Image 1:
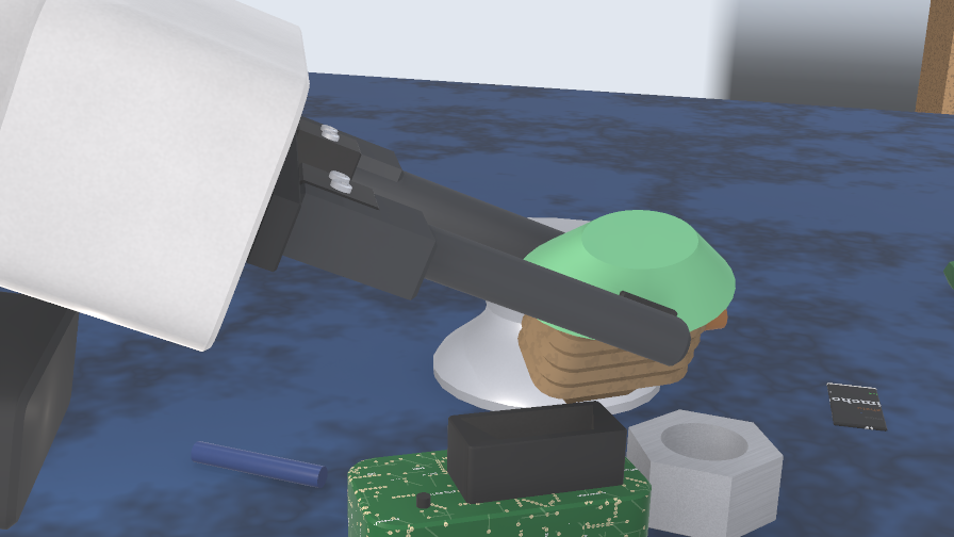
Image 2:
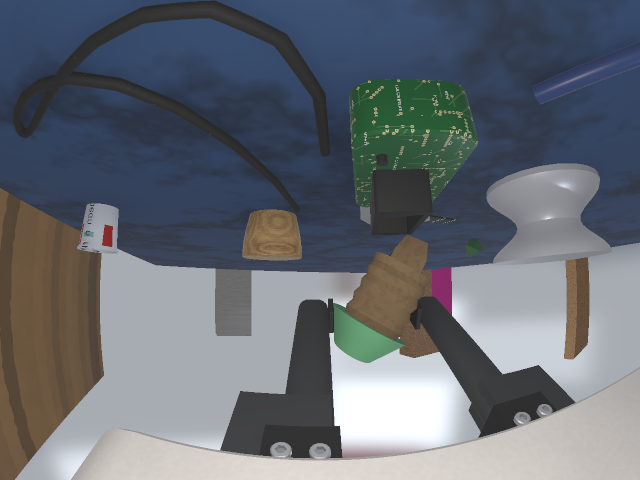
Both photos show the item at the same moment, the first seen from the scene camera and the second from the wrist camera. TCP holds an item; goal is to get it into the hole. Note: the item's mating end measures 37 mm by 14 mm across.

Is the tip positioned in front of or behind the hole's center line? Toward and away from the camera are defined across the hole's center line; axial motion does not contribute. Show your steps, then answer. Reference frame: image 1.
Image 1: tip at (591, 385), hole at (537, 422)
Image 2: tip at (412, 243), hole at (397, 225)
Let g be the gap along the axis, d the offset away from image 1's camera, and s the offset to the right in image 1
s ≈ 14.1 mm
In image 1 it looks 11.1 mm out along the axis: 0.91 g + 0.41 d - 0.01 s = 11.1
In image 2 it looks 7.2 mm across the axis (right is positive): 0.86 d - 0.51 s = 7.2
Solving: g = 4.8 mm, d = 16.7 mm
Answer: Behind

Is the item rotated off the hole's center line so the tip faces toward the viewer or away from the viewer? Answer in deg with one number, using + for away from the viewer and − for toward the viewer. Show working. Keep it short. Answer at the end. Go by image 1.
If it were straight, the item would be seen about 68° from end-on
It's seen about 39° from end-on
Its back end leans 68 - 39 = 29° toward the viewer, so its tip points away from the viewer
Answer: 29

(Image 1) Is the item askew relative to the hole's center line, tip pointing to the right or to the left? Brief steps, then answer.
Tip at (591, 385)
50 mm back along its center line: (633, 260)
If it were straight, that would be at (602, 208)
The difference has a component of 29.9 px to the right
At about 3.99 px/mm, that's 29.9 / 3.99 = 7.5 mm
Its back end leans asin(7.5 / 50) = 9° that way, so its tip points to the left
Answer: Left

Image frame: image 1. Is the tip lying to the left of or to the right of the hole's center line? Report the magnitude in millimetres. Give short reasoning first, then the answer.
Tip at (591, 385), hole at (537, 422)
Gap along the axis ≈ 4.8 mm
Pushed straight in, it lands at (590, 401)
Its miss has a component of 52.3 px to the right
Scale that way ≈ 3.72 px/mm
Offset = 52.3 / 3.72 = 14.1 mm
Answer: Right, 14.1 mm
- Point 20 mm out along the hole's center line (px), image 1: (540, 351)
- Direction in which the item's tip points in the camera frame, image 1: [-0.13, 0.68, 0.72]
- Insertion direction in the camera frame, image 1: [-0.03, 0.96, 0.29]
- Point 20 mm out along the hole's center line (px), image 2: (398, 275)
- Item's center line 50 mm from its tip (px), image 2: (360, 337)
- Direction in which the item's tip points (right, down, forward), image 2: [0.50, -0.86, 0.11]
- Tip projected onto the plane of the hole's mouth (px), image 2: (412, 233)

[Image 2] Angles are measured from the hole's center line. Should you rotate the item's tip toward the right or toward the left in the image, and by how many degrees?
Toward the left, 29°
